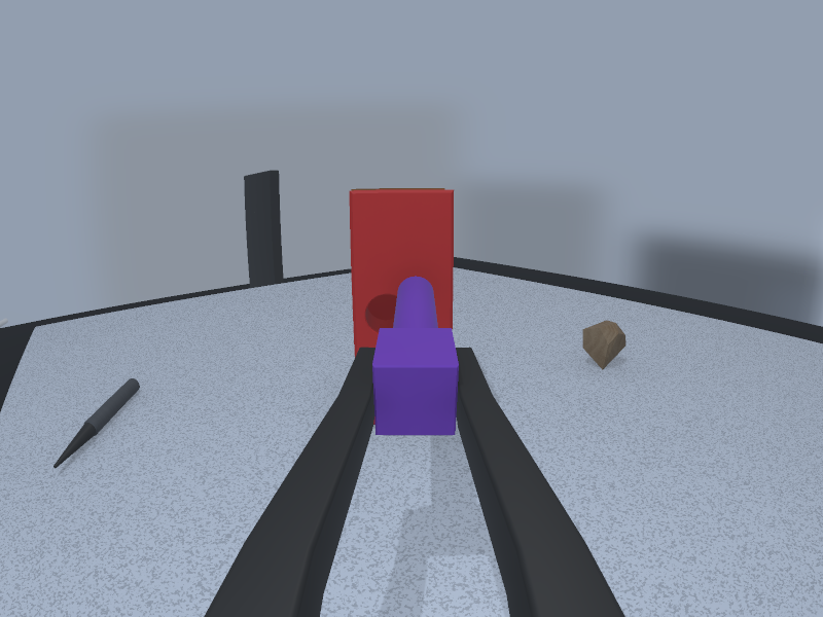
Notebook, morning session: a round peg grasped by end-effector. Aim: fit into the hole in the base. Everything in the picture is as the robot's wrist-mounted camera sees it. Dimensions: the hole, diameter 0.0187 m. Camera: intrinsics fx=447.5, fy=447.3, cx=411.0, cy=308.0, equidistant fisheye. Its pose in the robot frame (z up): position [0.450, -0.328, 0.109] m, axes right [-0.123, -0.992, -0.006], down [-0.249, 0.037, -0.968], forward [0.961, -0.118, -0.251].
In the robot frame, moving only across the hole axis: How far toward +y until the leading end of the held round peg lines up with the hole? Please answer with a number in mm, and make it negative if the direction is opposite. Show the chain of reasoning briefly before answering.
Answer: Move to the right ≈ -12.6 mm, along [-0.05, -1.00, -0.01]
Move toward the bottom of the picture ≈ 10.5 mm, along [0.00, 0.01, -1.00]
y: -12.6 × -1.0 + 10.5 × 0.01 = 12.7 mm
So: +12.7

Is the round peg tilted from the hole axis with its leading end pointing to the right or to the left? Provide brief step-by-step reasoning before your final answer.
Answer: Leading end at (415, 292)
50 mm back along its center line: (415, 338)
If it were straight, that would be at (428, 325)
The difference has a component of 12.9 px to the left
At about 3.05 px/mm, that's 12.9 / 3.05 = 4.2 mm
Its tail end leans asin(4.2 / 50) = 5° that way, so its leading end points to the right
So: right

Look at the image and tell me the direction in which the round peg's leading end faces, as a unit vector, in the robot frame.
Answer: [0.99, -0.13, 0.09]

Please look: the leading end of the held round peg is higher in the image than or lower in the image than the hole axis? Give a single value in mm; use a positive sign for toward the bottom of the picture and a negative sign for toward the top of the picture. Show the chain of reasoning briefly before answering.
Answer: Leading end at (415, 292), hole at (386, 315)
Gap along the axis ≈ 2.3 mm
Pushed straight in, it lands at (415, 291)
Its miss has a component of 23.2 px toward the top of the picture
Scale that way ≈ 2.21 px/mm
Offset = 23.2 / 2.21 = 10.5 mm
So: -10.5

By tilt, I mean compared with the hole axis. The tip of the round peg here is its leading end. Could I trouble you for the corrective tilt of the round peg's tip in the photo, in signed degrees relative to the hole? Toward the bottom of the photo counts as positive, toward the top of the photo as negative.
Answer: +5°

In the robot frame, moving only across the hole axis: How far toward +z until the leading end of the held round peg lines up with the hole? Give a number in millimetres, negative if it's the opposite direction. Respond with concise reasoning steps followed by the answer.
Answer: Move to the right ≈ -12.6 mm, along [-0.05, -1.00, -0.01]
Move toward the bottom of the picture ≈ 10.5 mm, along [0.00, 0.01, -1.00]
z: -12.6 × -0.01 + 10.5 × -1.0 = -10.4 mm
So: -10.4

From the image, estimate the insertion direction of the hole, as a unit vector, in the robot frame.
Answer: [1.00, -0.05, 0.00]

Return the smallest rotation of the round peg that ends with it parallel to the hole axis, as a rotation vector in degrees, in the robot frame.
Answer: [0, 5, 5]
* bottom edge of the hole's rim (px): (387, 335)
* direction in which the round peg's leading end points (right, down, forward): [0.01, -0.33, 0.94]
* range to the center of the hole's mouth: 19.8 cm
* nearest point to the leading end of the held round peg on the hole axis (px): (386, 316)
